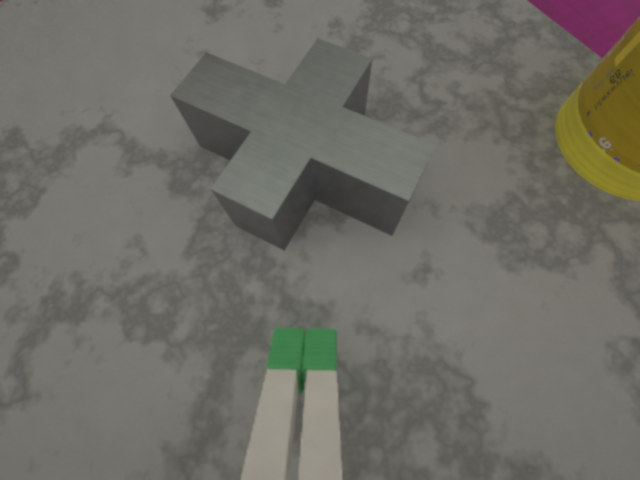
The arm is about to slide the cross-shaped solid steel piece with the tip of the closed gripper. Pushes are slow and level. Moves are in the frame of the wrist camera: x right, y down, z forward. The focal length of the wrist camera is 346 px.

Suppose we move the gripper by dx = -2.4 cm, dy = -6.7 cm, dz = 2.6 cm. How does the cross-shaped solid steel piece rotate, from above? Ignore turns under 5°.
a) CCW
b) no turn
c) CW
c

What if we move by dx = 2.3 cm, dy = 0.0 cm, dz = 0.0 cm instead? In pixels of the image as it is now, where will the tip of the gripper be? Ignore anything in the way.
(378, 342)

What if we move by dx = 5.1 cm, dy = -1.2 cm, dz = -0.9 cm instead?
(477, 308)
